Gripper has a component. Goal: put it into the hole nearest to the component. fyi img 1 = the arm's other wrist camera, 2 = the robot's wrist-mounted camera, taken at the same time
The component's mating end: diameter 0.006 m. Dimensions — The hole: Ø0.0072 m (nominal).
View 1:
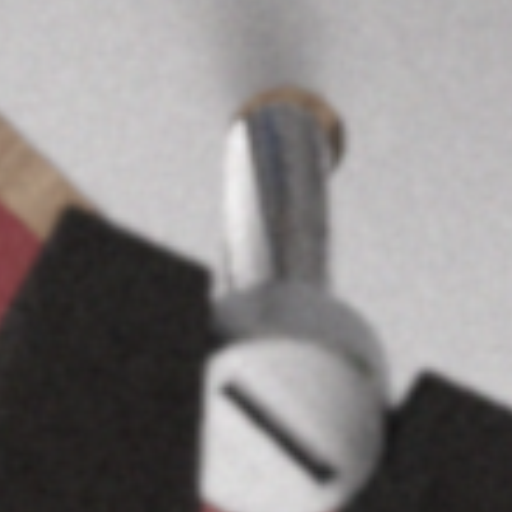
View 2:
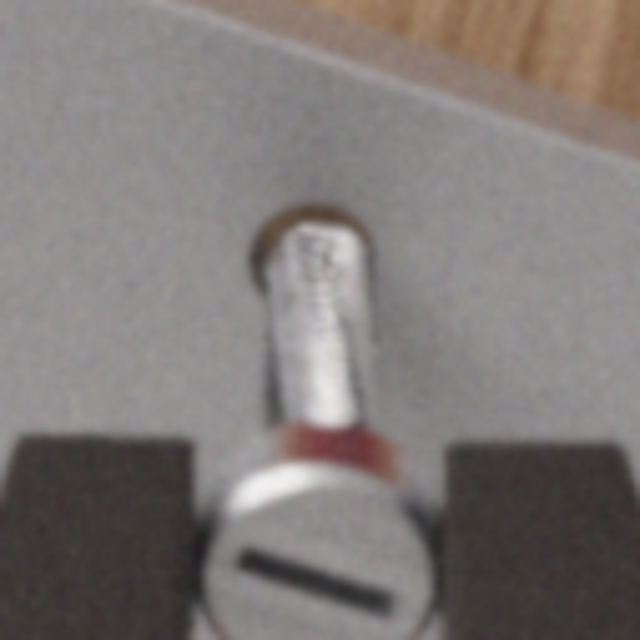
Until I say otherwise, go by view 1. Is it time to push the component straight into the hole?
Yes. It's lined up and straight, so push it straight in.
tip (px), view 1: [279, 145]
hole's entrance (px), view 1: [287, 140]
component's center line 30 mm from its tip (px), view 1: [278, 416]
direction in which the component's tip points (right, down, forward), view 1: [0.00, -0.38, 0.92]
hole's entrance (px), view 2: [312, 261]
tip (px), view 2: [321, 270]
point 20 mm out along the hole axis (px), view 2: [309, 443]
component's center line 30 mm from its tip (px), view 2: [318, 566]
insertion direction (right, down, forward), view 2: [0.00, -0.38, 0.92]
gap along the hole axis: 1.1 mm
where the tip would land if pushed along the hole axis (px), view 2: [321, 261]
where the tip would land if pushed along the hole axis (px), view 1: [279, 136]
